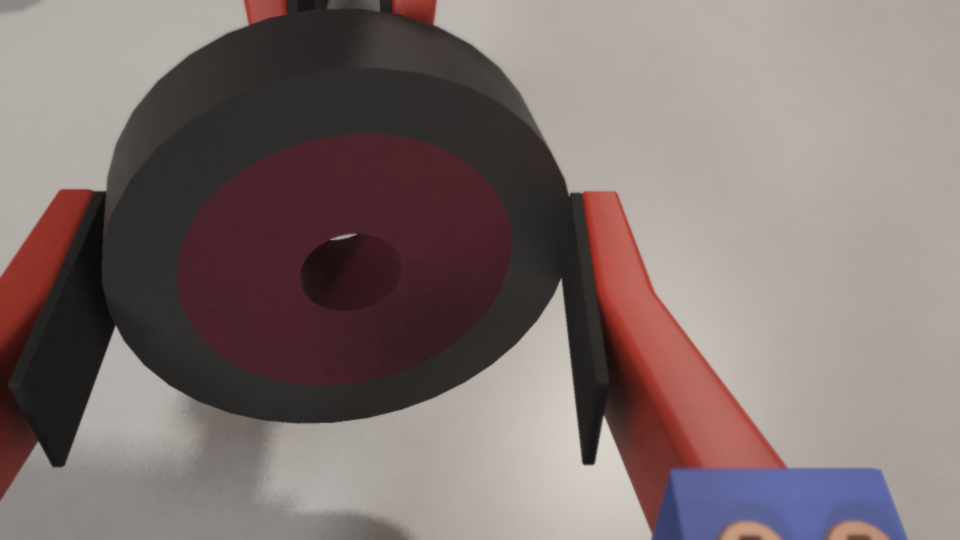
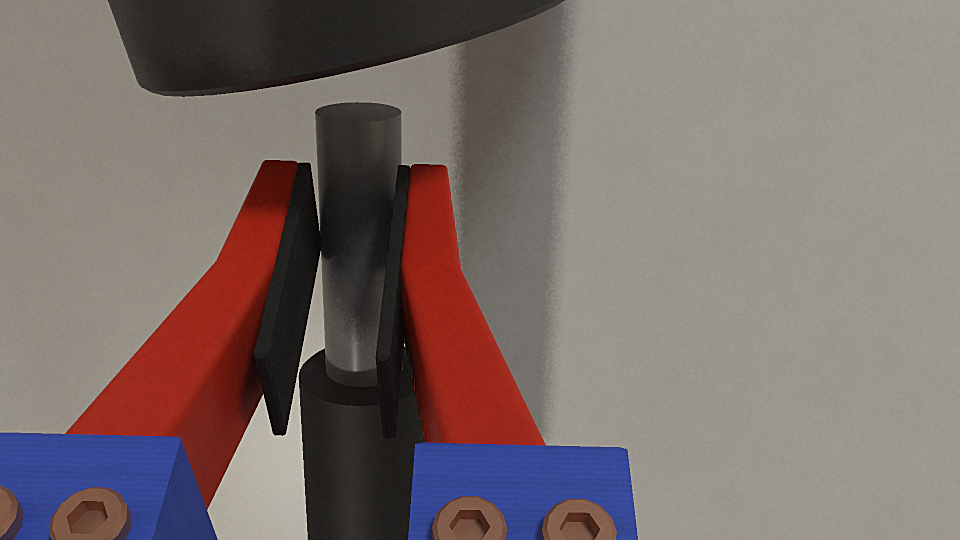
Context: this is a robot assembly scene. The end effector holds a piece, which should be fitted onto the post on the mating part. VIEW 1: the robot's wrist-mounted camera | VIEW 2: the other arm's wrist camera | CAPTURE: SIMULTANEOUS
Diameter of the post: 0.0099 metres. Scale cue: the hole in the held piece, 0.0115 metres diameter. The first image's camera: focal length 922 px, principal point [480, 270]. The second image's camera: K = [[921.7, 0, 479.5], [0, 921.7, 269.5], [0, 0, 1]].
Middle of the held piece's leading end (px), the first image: [336, 203]
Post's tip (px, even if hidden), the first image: [342, 131]
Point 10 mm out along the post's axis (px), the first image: [334, 182]
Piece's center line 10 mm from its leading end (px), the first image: [348, 257]
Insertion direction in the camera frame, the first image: [-0.02, -0.70, 0.72]
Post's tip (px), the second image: [358, 111]
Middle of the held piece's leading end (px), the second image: [364, 29]
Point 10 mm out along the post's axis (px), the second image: [356, 22]
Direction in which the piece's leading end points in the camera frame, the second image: [0.21, 0.89, 0.40]
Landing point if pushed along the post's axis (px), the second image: [365, 103]
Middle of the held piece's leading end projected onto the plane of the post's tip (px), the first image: [342, 159]
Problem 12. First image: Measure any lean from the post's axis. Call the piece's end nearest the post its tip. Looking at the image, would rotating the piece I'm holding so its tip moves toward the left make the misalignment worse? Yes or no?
Yes
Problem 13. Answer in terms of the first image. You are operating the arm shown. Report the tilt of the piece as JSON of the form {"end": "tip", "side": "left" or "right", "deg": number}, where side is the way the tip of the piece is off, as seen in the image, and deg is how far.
{"end": "tip", "side": "left", "deg": 13}
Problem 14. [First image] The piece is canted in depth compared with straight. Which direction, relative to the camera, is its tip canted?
Away from the camera
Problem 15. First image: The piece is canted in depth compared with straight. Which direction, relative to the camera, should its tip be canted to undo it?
Toward the camera
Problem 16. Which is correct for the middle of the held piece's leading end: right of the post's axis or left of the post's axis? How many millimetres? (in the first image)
Right, 0.6 mm
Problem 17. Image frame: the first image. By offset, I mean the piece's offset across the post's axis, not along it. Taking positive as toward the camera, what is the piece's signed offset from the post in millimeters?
-4.4 mm
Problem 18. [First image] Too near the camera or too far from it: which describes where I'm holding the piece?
Too far from it.
